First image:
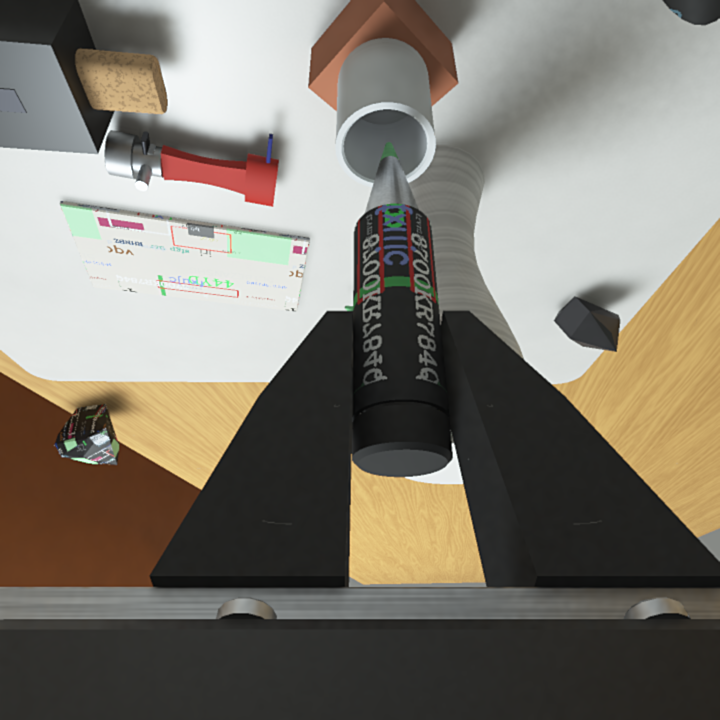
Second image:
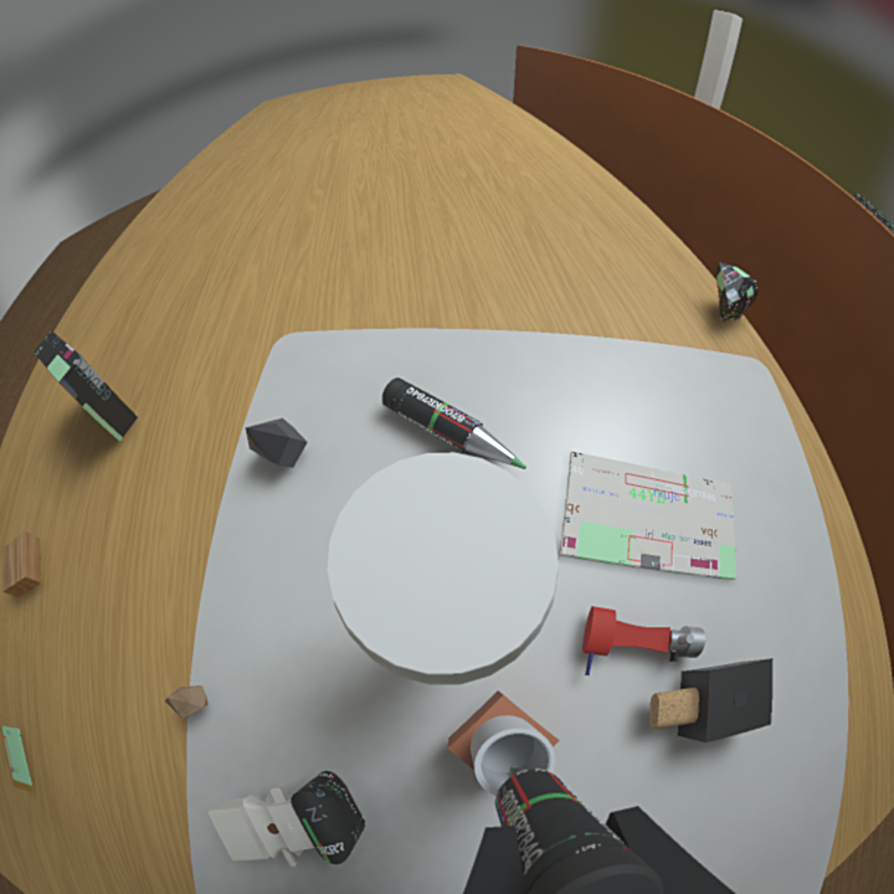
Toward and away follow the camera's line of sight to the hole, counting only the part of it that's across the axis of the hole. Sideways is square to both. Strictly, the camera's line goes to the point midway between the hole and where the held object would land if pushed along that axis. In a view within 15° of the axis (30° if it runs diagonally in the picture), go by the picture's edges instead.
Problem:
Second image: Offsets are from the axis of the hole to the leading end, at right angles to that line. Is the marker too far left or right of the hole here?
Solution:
left
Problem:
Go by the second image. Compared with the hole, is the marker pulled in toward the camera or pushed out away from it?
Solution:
Pushed out
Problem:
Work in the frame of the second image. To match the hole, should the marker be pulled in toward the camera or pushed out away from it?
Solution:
Pulled in
